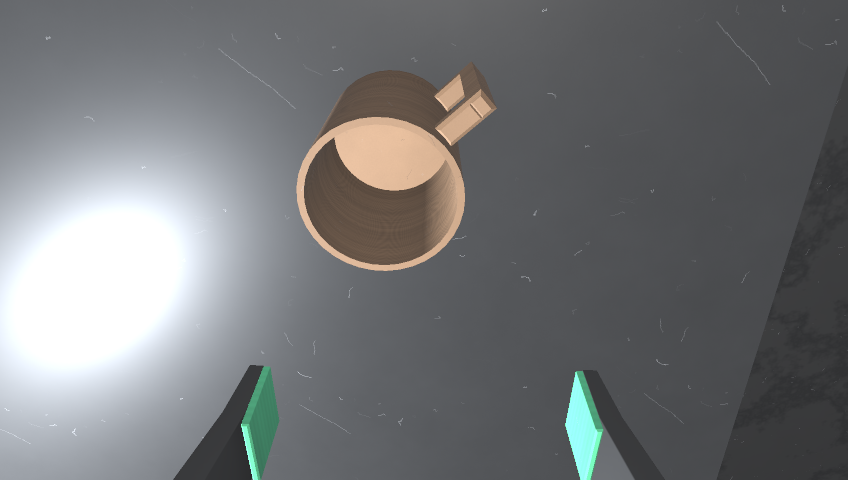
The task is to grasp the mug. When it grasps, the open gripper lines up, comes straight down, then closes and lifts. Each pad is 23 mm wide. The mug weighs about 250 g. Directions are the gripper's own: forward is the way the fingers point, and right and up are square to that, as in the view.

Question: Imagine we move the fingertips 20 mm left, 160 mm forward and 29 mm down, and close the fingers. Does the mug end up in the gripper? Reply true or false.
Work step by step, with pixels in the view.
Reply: Open fingertips: (314, 229) and (466, 231)
Their height above the table: 57 mm
Way in: clear.
The fingers overlap it by 42 mm from their tips.
They meet a corner or a slope.
That's too steep for friction to hold.
Answer: false
